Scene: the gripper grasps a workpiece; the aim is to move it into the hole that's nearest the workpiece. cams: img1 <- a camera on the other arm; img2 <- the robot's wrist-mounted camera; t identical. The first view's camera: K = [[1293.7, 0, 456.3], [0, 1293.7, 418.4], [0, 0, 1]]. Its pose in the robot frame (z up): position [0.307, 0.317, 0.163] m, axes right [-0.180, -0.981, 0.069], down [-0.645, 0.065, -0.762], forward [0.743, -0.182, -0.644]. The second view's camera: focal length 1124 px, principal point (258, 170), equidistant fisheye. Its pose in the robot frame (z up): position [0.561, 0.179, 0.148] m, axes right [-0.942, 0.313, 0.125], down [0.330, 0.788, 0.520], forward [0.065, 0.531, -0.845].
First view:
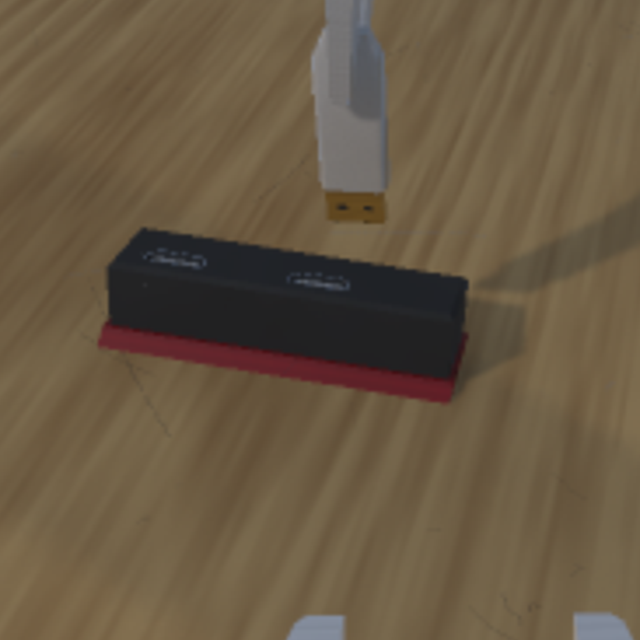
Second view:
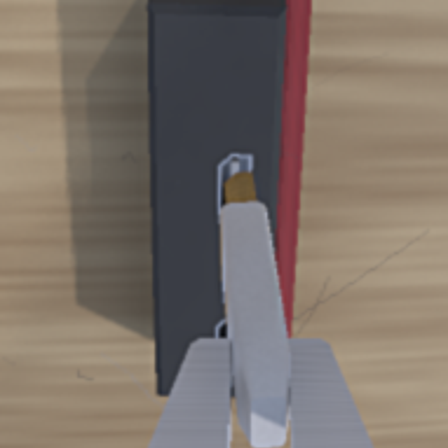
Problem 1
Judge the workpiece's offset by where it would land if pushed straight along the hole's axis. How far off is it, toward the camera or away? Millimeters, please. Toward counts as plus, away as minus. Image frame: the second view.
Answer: +9.2 mm
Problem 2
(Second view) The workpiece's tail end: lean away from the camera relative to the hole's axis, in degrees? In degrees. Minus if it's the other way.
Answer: 5
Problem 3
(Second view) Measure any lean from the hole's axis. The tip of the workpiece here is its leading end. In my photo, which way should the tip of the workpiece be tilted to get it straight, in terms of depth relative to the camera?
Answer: Away from the camera
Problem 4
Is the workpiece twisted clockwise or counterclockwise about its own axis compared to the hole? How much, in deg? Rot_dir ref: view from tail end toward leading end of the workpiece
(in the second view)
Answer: 2° counterclockwise
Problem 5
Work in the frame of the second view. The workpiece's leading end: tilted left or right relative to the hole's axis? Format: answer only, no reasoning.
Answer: Left
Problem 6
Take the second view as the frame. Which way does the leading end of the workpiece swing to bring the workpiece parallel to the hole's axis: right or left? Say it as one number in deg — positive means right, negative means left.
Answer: 6
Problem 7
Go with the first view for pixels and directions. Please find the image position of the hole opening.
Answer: (319, 280)
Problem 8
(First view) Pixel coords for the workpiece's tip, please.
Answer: (357, 218)
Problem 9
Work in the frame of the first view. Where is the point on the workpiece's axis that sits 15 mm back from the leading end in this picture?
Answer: (354, 162)
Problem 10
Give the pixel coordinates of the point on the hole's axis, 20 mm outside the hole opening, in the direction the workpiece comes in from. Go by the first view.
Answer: (321, 207)
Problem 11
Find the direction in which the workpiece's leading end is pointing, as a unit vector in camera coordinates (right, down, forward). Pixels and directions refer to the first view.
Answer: [0.01, 0.79, 0.62]
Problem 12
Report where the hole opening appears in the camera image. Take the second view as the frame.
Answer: (234, 190)
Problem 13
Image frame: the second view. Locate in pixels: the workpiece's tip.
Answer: (238, 205)
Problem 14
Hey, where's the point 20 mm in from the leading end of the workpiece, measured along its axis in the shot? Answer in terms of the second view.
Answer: (249, 286)
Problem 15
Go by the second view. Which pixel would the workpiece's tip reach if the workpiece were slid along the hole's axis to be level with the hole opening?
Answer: (239, 147)
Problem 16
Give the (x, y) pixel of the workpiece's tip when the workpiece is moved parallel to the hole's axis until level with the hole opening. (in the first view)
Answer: (354, 287)
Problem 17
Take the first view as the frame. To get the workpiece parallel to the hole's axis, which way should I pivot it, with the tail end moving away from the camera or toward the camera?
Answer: Away
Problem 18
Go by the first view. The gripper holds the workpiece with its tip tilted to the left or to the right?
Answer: The tip is tilted to the right.
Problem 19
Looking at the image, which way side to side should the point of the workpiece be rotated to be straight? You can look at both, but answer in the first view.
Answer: Left
